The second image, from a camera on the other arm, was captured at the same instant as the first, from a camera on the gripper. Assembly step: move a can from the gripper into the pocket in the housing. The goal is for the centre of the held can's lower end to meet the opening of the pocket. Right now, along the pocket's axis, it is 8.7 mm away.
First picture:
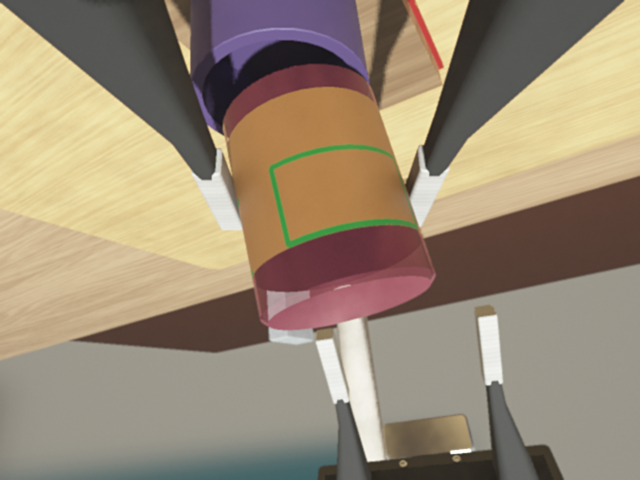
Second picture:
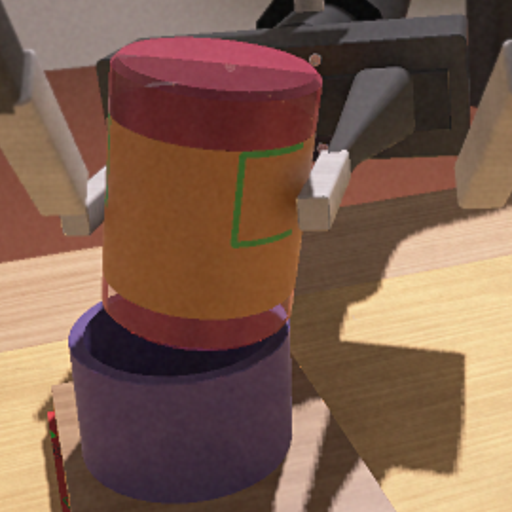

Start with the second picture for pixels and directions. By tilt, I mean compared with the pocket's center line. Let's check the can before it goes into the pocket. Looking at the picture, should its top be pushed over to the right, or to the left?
Left

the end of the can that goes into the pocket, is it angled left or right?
left

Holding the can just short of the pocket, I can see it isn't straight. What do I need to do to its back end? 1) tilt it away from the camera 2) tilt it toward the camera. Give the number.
1

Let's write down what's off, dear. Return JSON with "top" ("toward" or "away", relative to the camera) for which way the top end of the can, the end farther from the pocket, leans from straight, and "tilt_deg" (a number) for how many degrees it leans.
{"top": "toward", "tilt_deg": 3}

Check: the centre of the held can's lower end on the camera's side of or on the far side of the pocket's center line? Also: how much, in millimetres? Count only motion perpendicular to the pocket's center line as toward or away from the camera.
Camera's side, 2.0 mm

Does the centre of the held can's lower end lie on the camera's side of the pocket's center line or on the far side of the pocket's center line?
Camera's side

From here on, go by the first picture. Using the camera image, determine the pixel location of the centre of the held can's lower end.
(298, 116)

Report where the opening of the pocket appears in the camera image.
(281, 99)

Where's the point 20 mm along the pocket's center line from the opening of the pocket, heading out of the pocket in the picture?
(284, 142)

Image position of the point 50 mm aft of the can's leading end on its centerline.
(330, 233)

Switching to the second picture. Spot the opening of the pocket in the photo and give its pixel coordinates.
(179, 326)

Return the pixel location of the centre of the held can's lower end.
(197, 303)

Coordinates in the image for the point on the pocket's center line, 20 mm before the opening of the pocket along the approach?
(175, 268)

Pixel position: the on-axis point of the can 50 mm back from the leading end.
(210, 151)

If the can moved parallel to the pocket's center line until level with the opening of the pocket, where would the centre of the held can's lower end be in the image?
(198, 328)

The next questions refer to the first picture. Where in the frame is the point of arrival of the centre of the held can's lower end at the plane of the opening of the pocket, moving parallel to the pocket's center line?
(297, 98)

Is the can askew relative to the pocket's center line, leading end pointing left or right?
Left

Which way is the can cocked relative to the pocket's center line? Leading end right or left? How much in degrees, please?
Left, 8°
